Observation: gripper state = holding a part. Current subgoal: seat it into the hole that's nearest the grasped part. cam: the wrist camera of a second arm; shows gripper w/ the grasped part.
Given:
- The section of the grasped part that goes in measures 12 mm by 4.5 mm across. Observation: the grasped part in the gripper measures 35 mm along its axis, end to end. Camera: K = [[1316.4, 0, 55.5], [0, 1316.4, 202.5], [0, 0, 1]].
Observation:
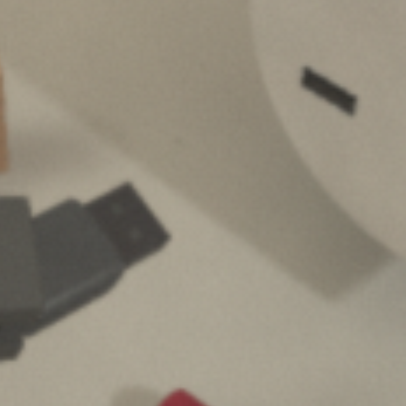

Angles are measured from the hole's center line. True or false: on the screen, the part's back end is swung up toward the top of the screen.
True

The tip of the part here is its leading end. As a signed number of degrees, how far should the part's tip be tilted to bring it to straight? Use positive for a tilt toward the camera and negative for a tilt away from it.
+5°

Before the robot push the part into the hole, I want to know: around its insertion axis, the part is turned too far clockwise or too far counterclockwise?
Too far clockwise

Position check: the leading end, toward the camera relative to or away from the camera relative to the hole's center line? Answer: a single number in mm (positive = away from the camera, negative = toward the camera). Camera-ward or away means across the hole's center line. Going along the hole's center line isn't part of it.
1
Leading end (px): (146, 215)
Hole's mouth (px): (328, 90)
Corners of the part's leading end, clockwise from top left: (129, 179), (173, 237), (162, 250), (119, 193)
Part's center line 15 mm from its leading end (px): (77, 251)
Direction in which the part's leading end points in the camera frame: [0.76, -0.38, 0.53]
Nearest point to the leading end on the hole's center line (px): (147, 213)
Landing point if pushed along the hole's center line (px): (326, 93)
